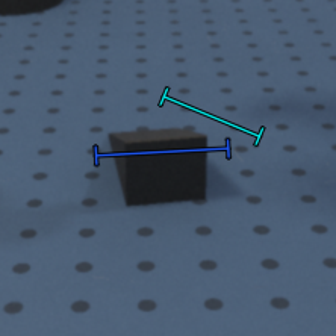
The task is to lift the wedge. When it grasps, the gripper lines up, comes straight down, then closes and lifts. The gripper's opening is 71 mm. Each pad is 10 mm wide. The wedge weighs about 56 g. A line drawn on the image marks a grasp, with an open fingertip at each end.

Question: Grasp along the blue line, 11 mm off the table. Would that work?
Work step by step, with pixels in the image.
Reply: Open fingertips: [96, 155] and [228, 148]
Way in: clear.
The fingers overlap it by 13 mm from their tips.
Width at the pads: 40 mm
Once gripped, the pads press on it head-on.
Weight: about 56 g
Center of mass: [157, 155], 7 mm horizontally from the middle of where it's gripped
The pads can hold that.
Answer: Yes.
